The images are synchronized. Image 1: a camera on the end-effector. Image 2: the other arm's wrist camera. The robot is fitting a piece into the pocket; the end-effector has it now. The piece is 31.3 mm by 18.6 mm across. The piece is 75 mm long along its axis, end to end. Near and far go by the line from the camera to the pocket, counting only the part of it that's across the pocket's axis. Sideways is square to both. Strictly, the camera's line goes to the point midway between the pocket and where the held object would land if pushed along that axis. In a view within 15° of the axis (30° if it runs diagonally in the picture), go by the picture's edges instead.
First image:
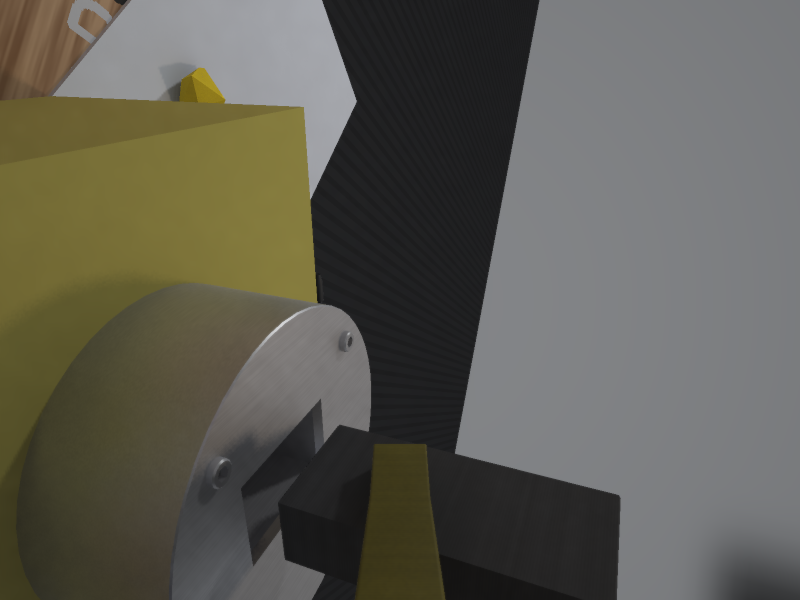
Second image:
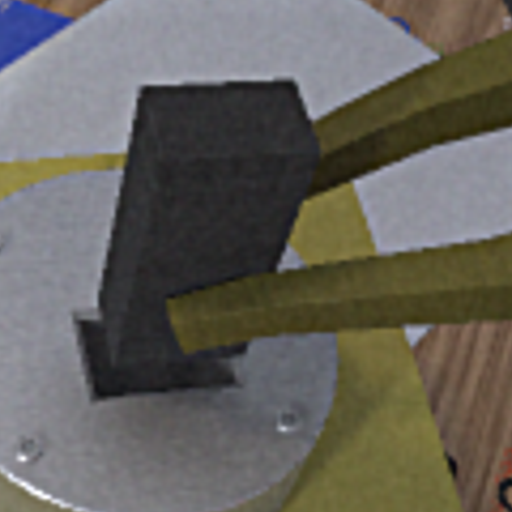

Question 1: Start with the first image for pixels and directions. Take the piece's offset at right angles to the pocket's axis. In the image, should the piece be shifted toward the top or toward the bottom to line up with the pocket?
Toward the top
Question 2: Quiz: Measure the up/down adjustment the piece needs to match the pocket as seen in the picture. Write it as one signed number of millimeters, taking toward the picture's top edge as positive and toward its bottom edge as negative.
+1 mm
